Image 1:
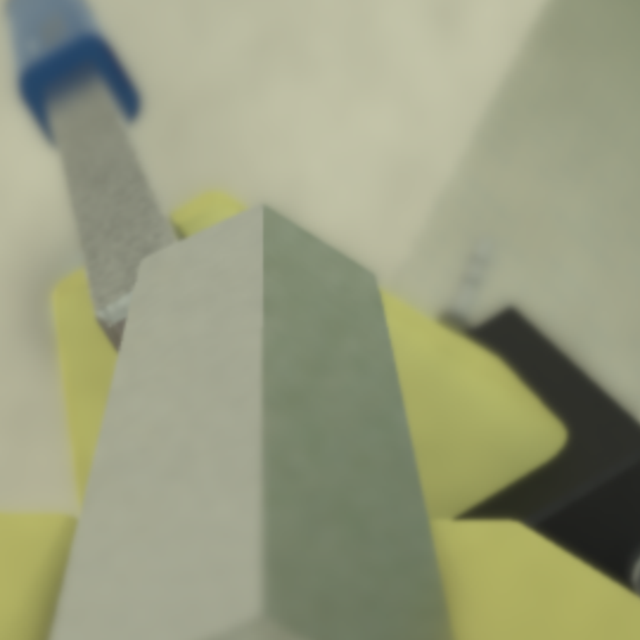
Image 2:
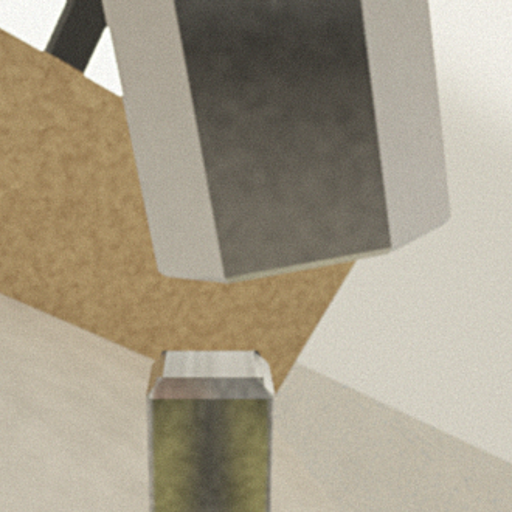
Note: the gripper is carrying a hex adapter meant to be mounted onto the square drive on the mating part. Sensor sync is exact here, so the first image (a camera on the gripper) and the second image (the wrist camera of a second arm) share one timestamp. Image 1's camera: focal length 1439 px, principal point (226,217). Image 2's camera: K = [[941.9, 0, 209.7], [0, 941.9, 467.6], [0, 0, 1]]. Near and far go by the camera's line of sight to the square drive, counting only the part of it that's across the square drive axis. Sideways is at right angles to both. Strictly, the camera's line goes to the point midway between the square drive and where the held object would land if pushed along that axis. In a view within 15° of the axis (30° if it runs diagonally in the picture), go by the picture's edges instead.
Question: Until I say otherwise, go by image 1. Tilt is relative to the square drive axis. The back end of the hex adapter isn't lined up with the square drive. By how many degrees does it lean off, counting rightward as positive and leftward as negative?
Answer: -11°
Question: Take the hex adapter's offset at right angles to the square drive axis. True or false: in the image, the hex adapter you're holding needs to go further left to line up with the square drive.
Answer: True
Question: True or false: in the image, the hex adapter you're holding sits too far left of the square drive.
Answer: False
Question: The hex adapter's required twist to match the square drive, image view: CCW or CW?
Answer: CCW
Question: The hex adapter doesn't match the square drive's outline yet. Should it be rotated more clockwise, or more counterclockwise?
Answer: It should be rotated more counterclockwise.
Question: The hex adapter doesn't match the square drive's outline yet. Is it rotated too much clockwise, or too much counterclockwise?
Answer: It's rotated too much clockwise.
